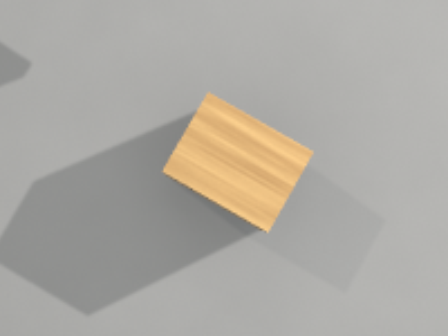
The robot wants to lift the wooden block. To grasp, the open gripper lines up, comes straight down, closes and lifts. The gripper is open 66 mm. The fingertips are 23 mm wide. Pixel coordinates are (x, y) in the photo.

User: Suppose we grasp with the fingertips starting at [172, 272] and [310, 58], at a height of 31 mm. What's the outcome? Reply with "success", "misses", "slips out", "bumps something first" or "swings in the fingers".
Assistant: misses
